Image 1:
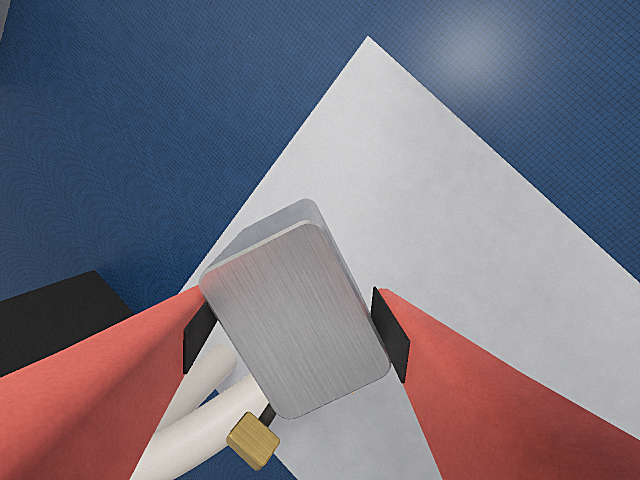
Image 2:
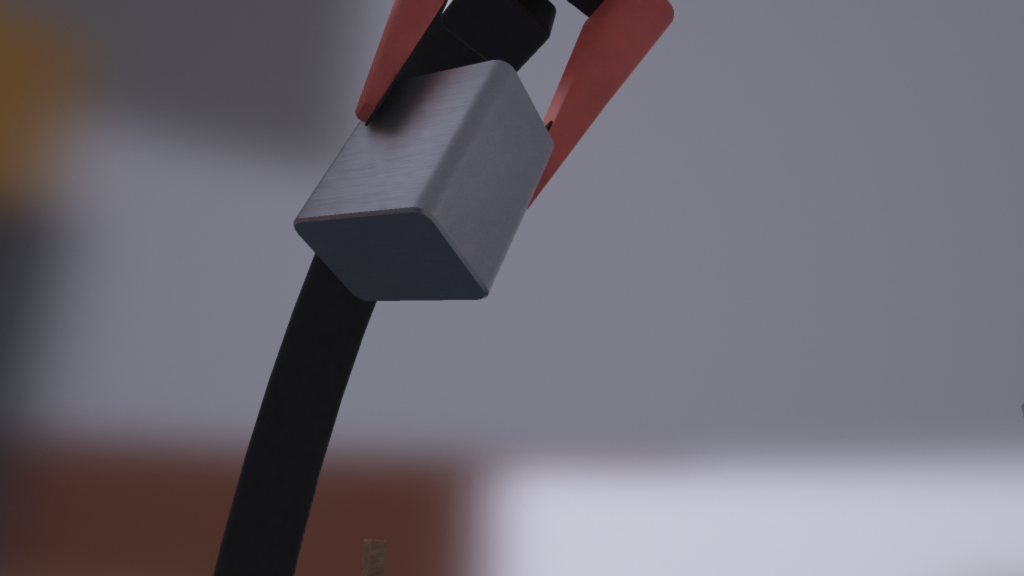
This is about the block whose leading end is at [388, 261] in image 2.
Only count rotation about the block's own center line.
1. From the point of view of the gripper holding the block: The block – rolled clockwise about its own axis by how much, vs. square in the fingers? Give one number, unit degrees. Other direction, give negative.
-31
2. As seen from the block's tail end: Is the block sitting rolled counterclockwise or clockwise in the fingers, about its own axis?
counterclockwise
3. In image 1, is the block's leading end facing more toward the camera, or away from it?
away
